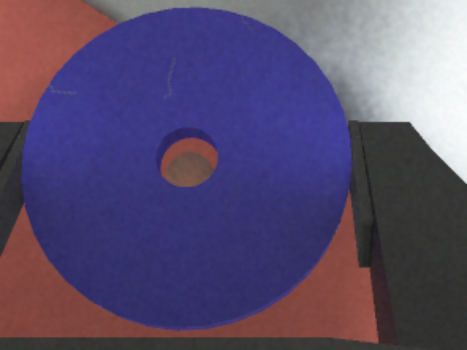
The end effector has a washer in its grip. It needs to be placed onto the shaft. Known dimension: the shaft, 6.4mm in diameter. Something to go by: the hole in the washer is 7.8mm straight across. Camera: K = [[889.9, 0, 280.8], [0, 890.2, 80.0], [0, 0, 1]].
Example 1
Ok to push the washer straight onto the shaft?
Not yet. Swing the washer's tail end 6° to the right, pivoting on its leading end. Move the washer 0.6 mm toward the bottom of the picture. Then push it straight on.
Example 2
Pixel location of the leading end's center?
(190, 166)
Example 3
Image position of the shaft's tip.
(190, 175)
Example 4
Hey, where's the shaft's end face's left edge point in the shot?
(166, 174)
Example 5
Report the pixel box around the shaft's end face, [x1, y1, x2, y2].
[166, 152, 214, 198]
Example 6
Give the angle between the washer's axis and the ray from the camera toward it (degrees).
16
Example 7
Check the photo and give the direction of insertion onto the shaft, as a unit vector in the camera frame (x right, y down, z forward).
[-0.11, 0.34, 0.93]
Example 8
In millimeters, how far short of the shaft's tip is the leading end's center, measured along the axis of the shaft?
Unclear from nearly end-on: probably 0 to 7 mm. A side view would settle it.
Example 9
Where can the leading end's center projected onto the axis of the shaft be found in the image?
(190, 170)
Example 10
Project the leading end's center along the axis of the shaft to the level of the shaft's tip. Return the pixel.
(190, 171)
